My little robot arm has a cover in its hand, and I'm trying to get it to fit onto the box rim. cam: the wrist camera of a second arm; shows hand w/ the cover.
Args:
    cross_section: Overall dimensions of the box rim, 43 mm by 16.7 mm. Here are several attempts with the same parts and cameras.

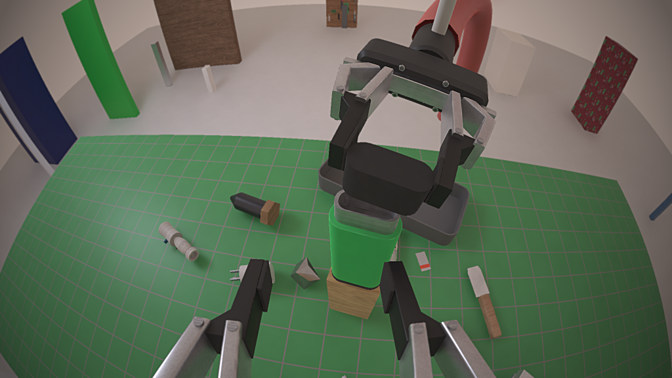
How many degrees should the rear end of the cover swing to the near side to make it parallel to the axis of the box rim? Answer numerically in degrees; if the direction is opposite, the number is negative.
-3
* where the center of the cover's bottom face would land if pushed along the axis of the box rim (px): [378, 208]
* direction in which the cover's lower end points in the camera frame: [-0.07, 0.56, 0.82]

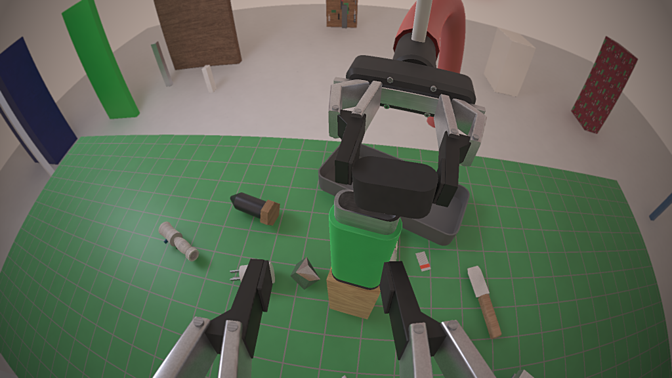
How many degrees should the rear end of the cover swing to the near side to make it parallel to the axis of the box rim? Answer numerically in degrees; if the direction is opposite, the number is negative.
1
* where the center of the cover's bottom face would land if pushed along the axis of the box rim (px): [390, 208]
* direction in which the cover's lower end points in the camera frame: [0.11, 0.65, 0.75]
